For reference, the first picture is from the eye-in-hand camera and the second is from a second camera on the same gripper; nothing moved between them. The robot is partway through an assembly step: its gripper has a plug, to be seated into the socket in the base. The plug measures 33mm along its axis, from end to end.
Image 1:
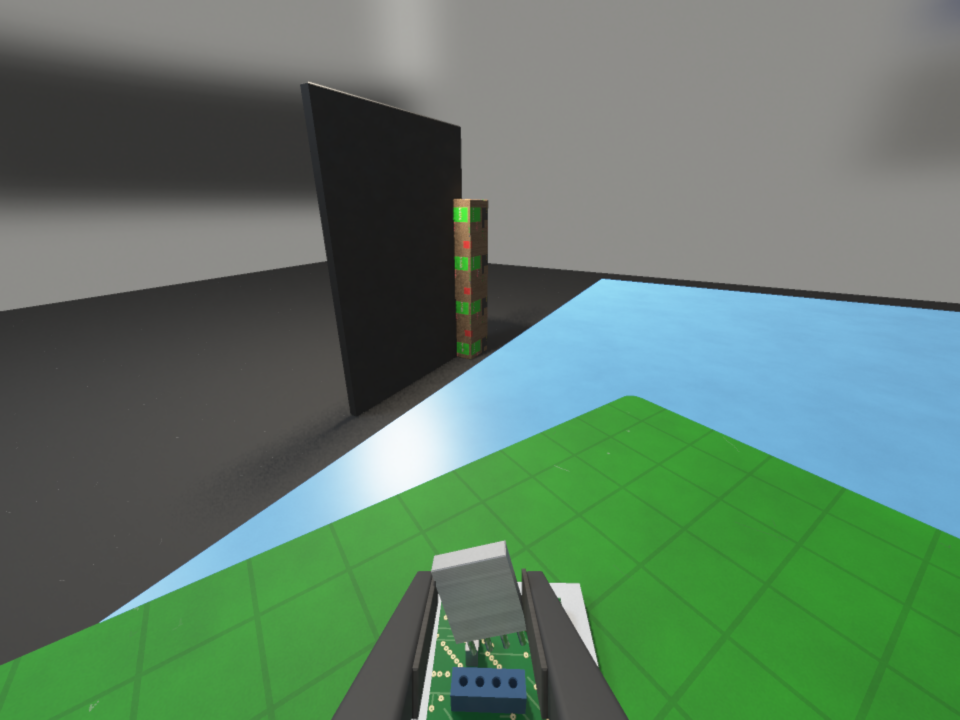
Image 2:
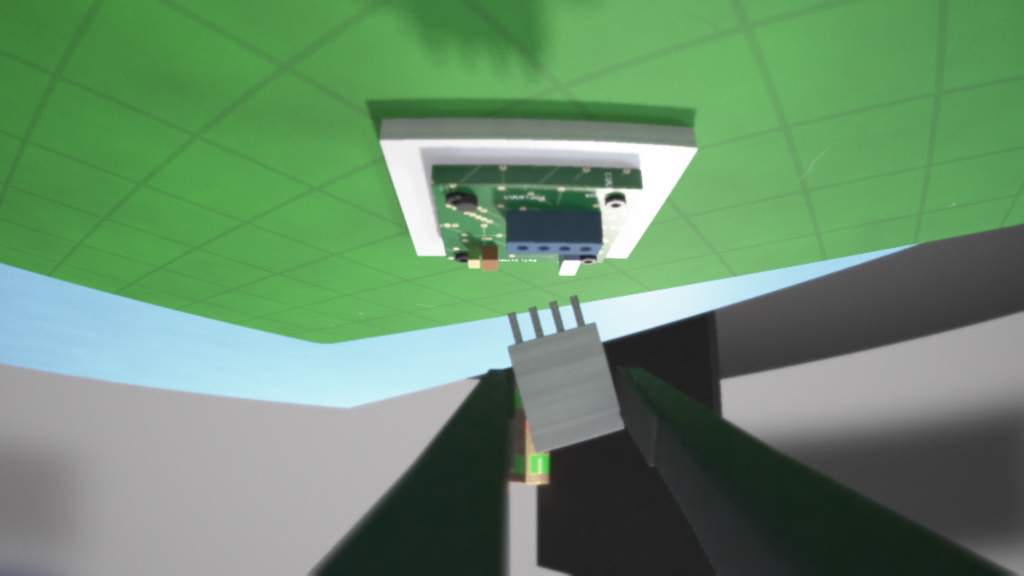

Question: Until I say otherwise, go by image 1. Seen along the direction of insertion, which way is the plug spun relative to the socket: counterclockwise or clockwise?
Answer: It's spun counterclockwise.
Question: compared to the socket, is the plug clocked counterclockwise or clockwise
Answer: counterclockwise
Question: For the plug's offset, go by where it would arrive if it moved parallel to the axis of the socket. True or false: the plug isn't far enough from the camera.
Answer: False
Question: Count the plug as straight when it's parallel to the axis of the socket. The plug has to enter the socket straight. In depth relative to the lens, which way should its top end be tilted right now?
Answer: Toward the lens
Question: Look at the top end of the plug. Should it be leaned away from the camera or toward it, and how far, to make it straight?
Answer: Toward the camera, 9 degrees
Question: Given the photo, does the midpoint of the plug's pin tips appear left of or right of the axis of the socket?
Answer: right
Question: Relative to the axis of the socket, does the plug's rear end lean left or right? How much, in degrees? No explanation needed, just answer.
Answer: 16° left
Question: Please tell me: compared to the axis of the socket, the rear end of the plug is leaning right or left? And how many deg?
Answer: 16° left
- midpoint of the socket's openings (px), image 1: [488, 682]
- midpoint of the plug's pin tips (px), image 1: [498, 647]
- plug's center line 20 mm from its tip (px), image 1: [480, 593]
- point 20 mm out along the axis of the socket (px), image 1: [489, 640]
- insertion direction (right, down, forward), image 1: [0.00, 0.92, 0.39]
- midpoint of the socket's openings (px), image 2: [554, 248]
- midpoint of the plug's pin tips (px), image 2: [542, 304]
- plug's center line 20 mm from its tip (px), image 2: [564, 386]
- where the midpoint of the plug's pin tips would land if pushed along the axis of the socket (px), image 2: [541, 251]
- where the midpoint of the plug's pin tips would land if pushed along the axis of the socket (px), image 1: [497, 673]
